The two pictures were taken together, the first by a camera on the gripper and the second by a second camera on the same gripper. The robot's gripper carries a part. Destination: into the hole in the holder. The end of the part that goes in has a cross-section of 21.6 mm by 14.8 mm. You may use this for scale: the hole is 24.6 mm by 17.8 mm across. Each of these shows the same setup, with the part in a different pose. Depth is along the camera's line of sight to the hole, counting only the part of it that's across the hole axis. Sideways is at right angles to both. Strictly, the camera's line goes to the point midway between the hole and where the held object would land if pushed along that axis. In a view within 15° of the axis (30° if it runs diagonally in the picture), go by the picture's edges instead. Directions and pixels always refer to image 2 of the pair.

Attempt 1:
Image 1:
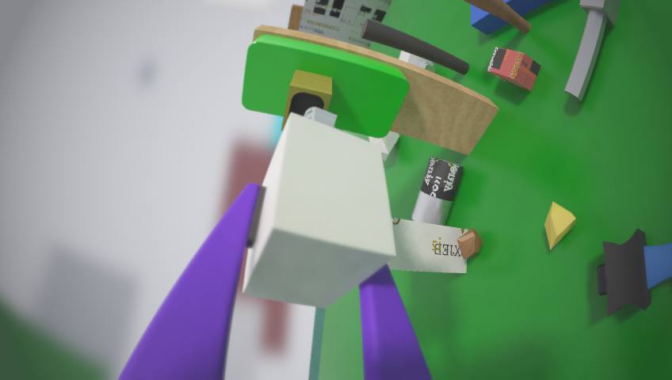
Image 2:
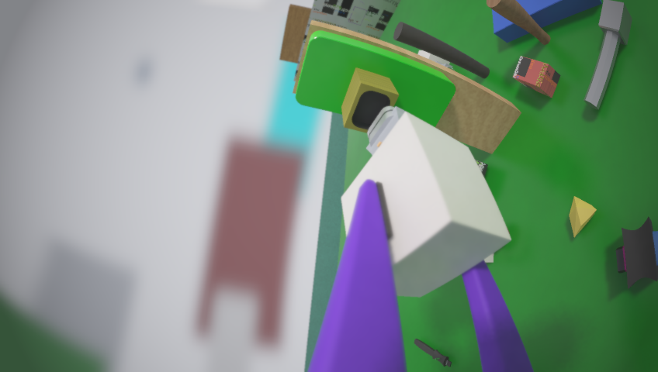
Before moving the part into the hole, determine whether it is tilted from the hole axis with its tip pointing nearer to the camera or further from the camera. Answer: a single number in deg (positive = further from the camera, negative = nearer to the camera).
-1
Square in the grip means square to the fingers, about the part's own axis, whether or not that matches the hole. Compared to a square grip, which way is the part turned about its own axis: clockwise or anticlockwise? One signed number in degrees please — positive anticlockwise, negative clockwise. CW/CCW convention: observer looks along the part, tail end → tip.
0
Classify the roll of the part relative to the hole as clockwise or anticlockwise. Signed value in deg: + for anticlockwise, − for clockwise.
-9
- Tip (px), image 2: (386, 124)

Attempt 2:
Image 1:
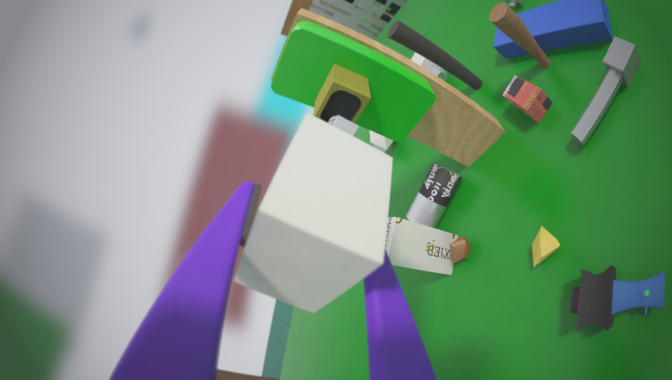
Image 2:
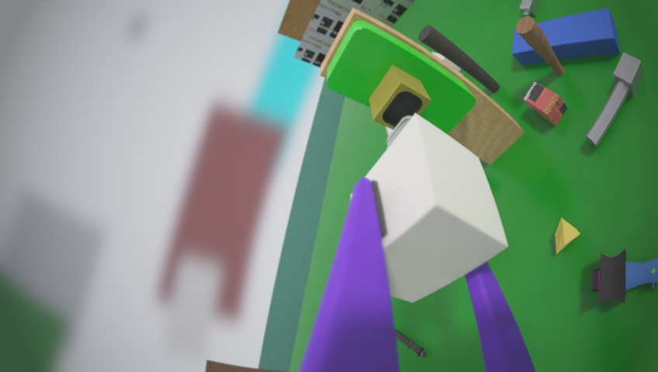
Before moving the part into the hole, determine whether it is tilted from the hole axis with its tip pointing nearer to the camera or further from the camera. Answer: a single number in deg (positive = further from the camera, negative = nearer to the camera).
+11
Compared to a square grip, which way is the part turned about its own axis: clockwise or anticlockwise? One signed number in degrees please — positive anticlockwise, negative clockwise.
0
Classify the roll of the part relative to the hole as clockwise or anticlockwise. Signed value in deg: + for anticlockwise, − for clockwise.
0
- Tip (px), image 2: (405, 134)

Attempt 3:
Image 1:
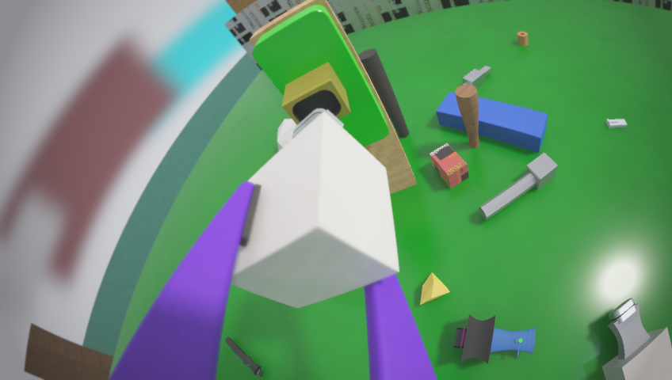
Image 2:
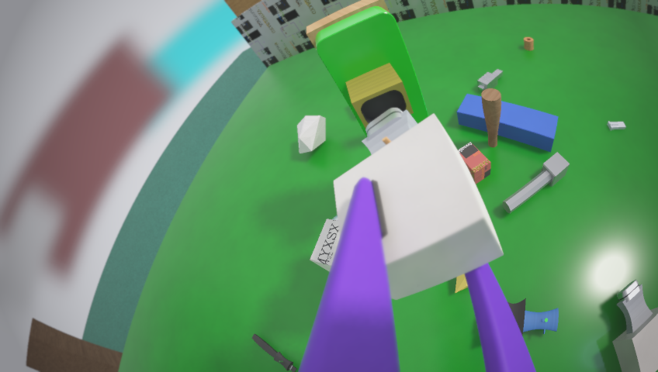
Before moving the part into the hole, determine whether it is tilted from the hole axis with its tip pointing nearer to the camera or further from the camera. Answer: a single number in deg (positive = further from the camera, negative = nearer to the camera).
+5
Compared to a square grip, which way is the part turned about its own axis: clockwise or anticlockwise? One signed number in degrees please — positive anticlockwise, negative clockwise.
-21
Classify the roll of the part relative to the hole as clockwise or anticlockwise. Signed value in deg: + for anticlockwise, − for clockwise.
+15
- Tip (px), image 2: (387, 124)
